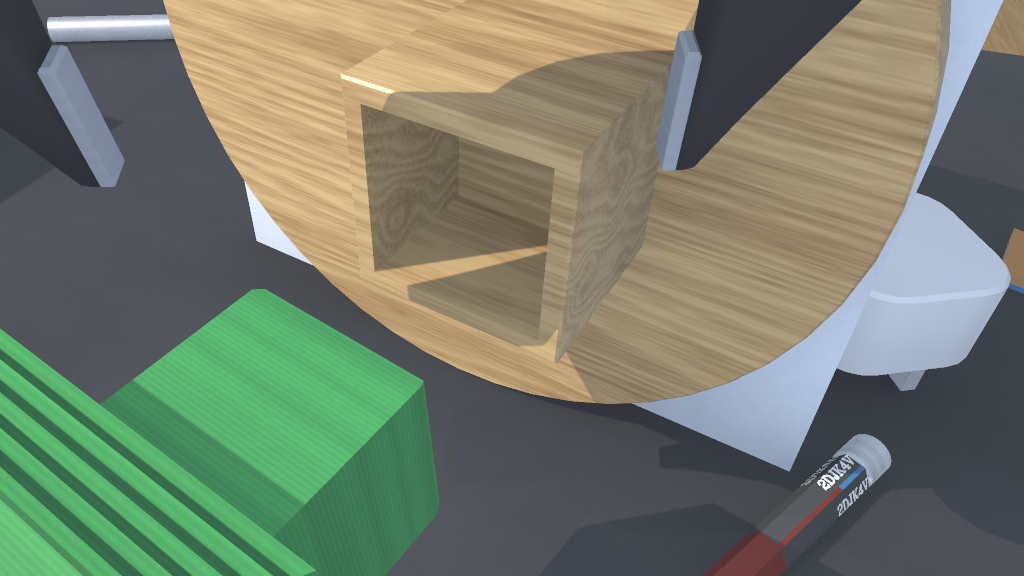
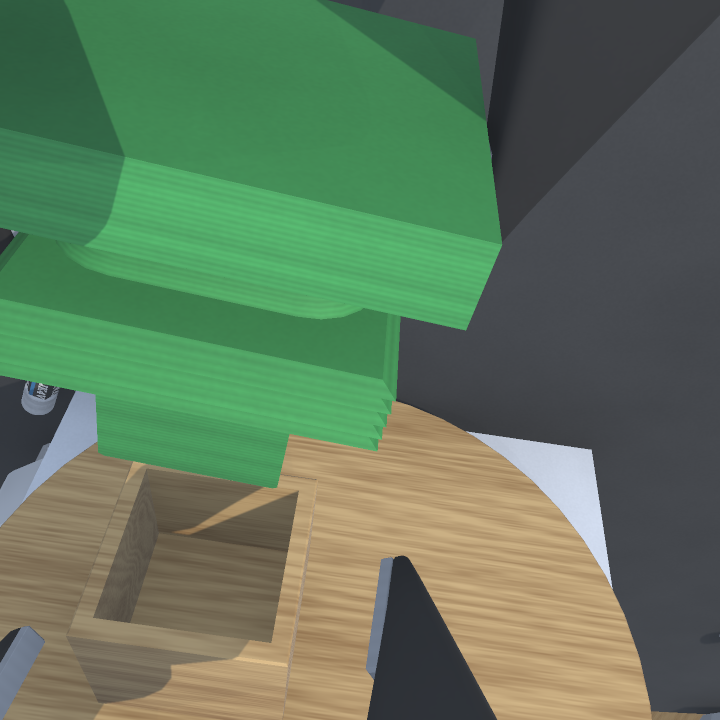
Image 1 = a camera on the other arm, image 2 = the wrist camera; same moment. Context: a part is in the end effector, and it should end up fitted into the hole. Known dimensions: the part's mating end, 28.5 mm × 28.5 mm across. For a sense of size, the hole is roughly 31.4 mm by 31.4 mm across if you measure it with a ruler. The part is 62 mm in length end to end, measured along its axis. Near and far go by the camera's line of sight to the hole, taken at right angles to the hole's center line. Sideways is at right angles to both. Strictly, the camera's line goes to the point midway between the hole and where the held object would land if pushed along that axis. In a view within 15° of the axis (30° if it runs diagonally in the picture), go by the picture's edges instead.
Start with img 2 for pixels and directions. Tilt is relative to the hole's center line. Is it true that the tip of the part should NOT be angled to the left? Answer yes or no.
yes
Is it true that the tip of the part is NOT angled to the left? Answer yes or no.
no
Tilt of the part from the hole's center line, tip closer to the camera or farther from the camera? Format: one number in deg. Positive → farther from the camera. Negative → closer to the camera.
-3
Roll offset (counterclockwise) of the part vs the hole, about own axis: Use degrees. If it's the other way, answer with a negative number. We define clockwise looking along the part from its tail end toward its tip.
0
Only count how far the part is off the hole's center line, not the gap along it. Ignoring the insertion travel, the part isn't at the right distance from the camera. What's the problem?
It's too far from the camera.
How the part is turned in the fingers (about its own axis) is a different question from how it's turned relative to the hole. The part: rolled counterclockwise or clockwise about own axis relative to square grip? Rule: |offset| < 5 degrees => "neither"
Clockwise
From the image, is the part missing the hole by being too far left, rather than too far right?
No
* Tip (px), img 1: [355, 398]
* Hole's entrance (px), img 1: [452, 226]
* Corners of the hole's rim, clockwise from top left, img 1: [360, 103], [554, 168], [538, 340], [374, 271]
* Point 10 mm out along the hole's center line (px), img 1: [414, 262]
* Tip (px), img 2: [208, 411]
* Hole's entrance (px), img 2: [204, 549]
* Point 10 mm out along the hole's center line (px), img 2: [201, 522]
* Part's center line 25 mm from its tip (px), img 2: [220, 301]
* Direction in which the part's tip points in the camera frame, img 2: [-0.21, 0.71, 0.67]
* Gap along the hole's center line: 26.4 mm
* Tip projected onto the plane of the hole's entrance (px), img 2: [214, 492]
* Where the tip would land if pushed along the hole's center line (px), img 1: [458, 291]
